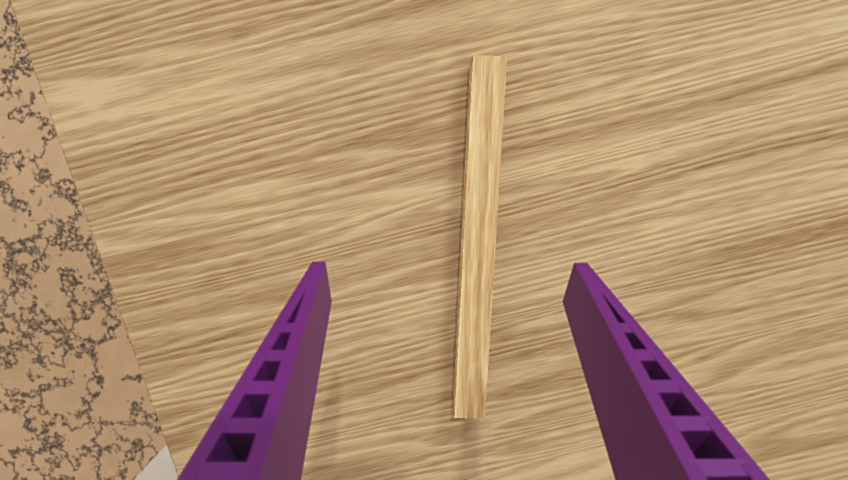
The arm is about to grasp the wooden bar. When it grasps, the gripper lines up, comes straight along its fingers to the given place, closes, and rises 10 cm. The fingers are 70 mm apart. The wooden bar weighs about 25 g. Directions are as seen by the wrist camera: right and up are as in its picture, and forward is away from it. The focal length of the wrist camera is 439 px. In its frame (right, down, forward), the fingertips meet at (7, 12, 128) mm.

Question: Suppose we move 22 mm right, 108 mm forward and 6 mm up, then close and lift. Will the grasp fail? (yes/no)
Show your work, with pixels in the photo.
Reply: Open fingertips: (413, 251) and (543, 252)
Their height above the table: 12 mm
Way in: clear.
The fingers overlap it by 4 mm from their tips.
Width at the pads: 17 mm
Once gripped, the pads press on it head-on.
Weight: about 25 g
Center of mass: (477, 245)
The pads can hold that.
Answer: no

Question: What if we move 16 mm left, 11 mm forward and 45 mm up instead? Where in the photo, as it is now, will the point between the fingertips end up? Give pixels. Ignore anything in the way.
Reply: (396, 137)

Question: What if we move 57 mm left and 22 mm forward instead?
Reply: (278, 276)

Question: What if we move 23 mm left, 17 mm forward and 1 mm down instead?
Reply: (377, 280)

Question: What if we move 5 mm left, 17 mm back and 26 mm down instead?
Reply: (431, 391)

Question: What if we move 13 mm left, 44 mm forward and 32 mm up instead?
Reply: (410, 190)

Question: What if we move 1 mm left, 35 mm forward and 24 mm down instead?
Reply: (440, 337)

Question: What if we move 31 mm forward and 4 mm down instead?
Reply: (444, 286)
